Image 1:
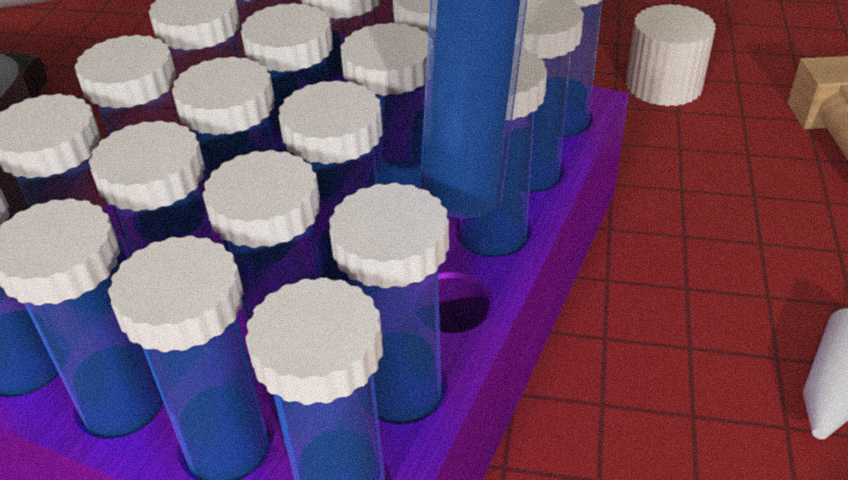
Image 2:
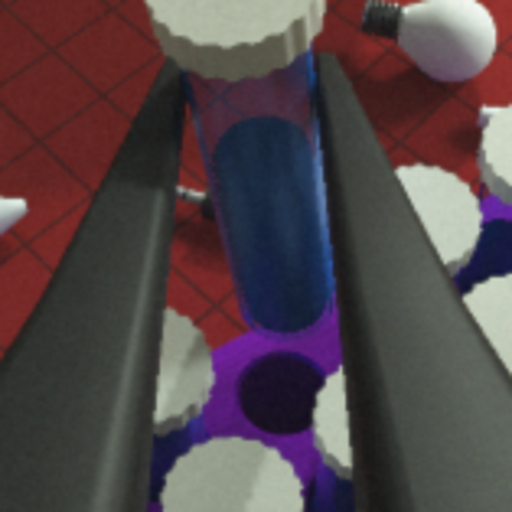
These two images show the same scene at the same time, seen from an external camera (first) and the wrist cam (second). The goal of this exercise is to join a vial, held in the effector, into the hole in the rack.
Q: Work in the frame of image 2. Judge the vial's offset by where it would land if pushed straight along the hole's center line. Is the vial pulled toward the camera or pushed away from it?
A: pushed
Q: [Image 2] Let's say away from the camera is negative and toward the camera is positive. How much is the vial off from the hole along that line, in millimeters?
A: -4.0 mm
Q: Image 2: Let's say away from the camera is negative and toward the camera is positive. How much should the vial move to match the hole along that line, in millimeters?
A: +4.0 mm
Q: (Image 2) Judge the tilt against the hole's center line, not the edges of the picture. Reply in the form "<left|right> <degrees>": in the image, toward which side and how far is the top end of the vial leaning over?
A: left 6
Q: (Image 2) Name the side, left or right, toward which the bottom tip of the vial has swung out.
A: right
